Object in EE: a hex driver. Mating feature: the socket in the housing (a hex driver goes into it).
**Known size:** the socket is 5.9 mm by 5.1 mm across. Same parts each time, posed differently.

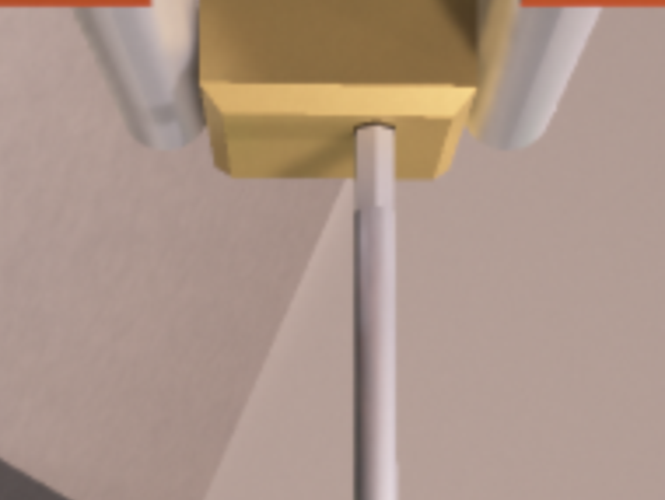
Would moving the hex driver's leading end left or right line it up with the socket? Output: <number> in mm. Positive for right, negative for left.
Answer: 0.0
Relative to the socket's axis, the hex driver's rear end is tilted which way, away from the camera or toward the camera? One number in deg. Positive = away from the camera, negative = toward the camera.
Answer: 0
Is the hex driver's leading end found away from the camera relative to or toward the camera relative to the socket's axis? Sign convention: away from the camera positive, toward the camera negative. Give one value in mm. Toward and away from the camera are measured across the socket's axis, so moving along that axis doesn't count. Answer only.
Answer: 0.0

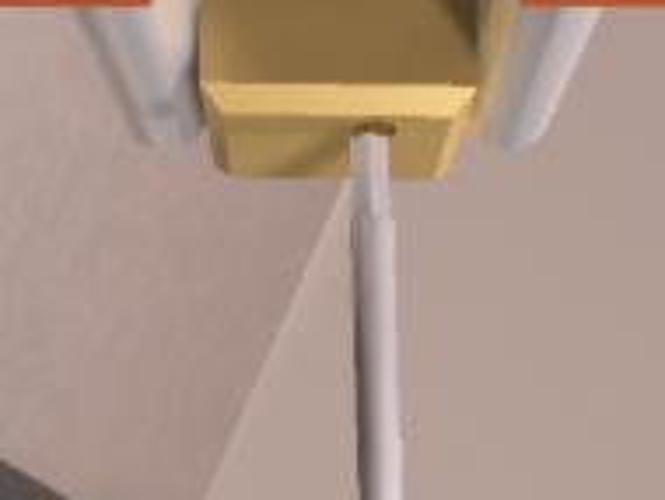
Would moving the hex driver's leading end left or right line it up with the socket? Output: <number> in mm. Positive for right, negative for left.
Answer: 0.7
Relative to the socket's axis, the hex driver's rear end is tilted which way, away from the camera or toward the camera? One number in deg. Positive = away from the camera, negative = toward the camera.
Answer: 0
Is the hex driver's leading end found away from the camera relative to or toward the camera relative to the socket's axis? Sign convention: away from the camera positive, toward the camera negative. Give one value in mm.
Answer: -1.4

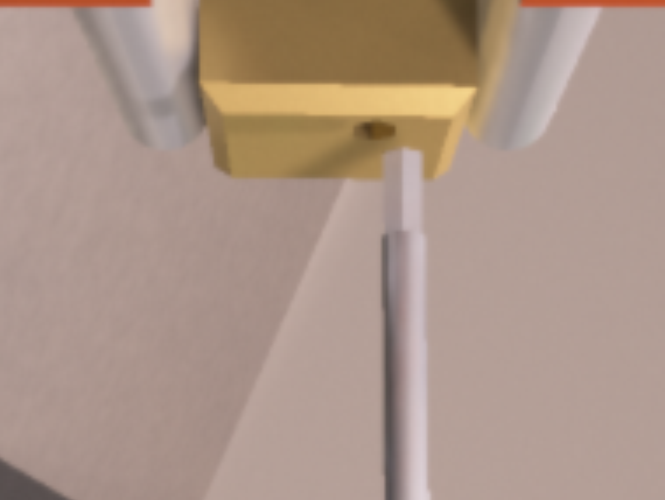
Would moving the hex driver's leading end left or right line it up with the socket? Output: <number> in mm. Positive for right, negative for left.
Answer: -3.3
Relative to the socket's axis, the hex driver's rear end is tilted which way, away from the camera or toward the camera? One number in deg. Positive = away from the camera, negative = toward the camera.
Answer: 0
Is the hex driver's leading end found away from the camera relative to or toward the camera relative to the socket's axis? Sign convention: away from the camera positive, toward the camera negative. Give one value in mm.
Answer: -1.7
